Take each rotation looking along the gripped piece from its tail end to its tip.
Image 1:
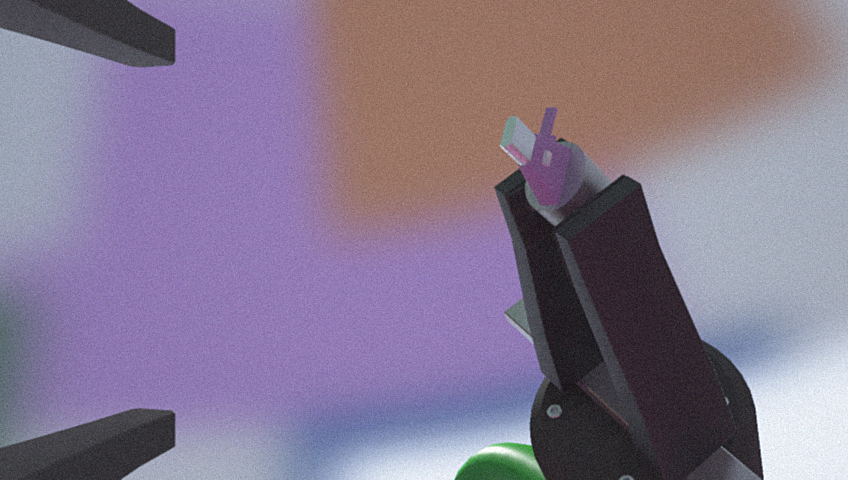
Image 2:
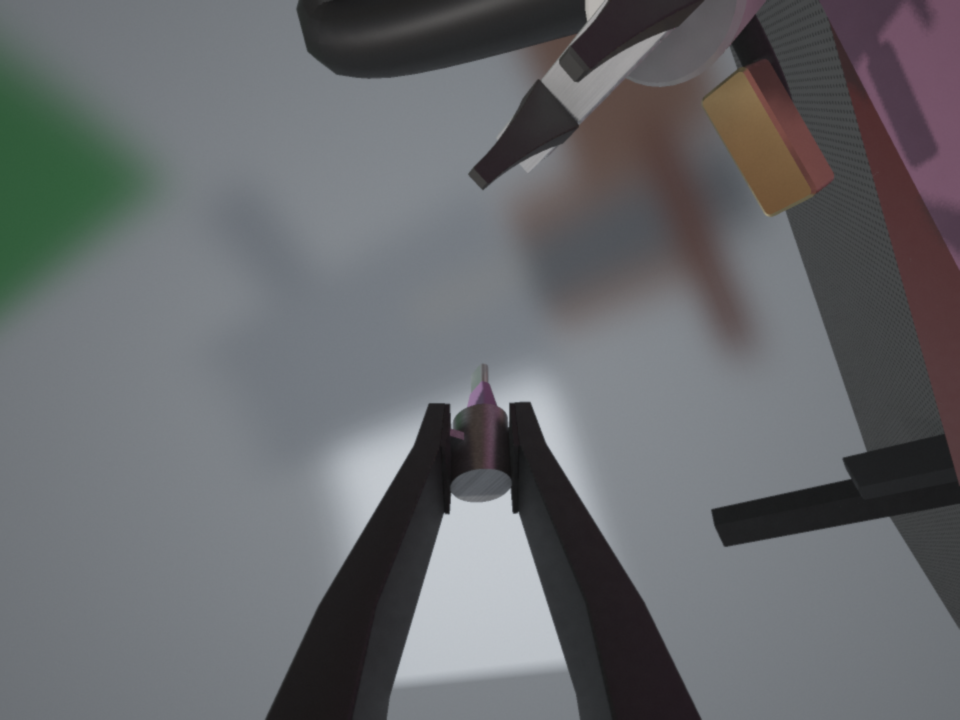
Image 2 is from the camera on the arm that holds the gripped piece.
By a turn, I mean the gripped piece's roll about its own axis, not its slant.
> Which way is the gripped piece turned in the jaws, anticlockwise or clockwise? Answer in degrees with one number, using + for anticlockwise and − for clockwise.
-31

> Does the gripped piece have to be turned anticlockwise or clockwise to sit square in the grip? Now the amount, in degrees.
Anticlockwise, 31°
